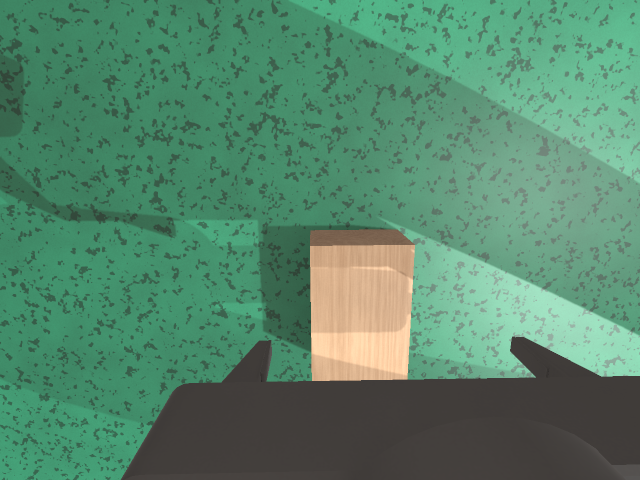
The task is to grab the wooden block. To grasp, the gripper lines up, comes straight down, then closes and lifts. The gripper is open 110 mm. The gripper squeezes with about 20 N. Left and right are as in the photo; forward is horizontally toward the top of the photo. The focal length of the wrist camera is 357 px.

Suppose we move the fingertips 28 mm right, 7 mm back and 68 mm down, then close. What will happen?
A finger hits the wooden block on the way in.

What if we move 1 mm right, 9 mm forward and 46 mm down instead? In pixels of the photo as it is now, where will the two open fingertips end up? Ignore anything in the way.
[282, 291] and [471, 289]

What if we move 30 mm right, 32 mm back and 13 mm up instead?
[338, 427] and [582, 423]

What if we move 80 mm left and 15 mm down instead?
[111, 332] and [334, 329]

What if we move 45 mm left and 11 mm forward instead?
[169, 326] and [414, 323]

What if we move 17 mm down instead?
[275, 329] and [492, 326]

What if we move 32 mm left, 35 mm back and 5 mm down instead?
[208, 407] and [431, 403]

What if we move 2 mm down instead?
[272, 344] and [508, 341]
